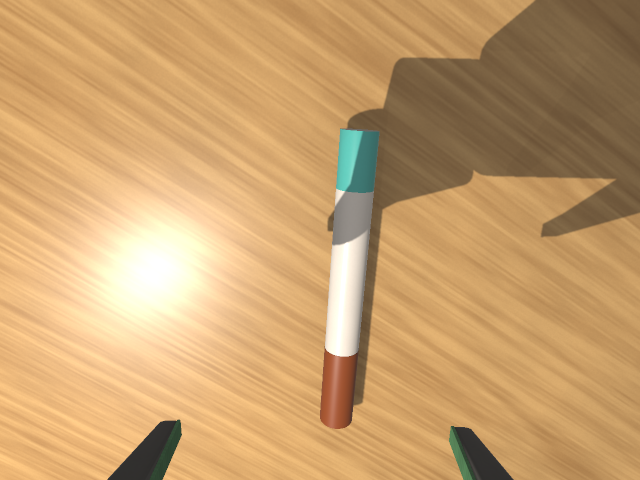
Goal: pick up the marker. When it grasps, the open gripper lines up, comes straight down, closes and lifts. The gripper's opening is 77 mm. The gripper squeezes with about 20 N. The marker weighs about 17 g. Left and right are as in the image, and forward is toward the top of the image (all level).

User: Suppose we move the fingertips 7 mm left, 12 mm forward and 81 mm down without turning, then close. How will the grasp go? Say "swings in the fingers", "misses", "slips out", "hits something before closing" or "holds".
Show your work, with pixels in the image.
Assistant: Open fingertips: [220, 280] and [387, 283]
Their height above the table: 4 mm
Way in: clear.
The fingers overlap it by 12 mm from their tips.
Width at the pads: 16 mm
Once gripped, the pads press on it head-on.
Weight: about 17 g
Center of mass: [346, 289], 2 mm horizontally from the middle of where it's gripped
The pads can hold that.
Answer: holds

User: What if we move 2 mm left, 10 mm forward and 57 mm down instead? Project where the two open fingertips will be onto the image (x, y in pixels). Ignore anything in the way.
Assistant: [219, 306] and [408, 311]

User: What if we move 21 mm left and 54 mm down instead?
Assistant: [171, 333] and [360, 337]

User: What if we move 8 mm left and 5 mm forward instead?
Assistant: [149, 412] and [421, 419]

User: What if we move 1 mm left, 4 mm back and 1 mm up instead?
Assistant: [177, 443] and [445, 449]

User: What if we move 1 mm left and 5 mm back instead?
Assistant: [178, 442] and [443, 448]

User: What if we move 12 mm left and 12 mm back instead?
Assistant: [143, 460] and [403, 466]
